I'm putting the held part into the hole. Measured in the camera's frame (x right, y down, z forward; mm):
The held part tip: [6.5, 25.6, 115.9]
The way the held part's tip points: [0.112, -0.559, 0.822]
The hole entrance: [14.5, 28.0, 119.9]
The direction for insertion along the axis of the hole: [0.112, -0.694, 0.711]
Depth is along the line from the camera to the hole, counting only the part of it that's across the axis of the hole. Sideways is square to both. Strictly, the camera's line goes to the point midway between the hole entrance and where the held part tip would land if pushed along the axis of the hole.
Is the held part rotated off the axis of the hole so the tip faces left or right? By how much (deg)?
0°

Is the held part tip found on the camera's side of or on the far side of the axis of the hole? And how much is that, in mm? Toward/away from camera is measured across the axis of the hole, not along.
camera's side, 4.8 mm

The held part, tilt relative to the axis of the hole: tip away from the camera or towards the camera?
away

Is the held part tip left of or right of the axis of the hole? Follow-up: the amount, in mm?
left, 7.7 mm
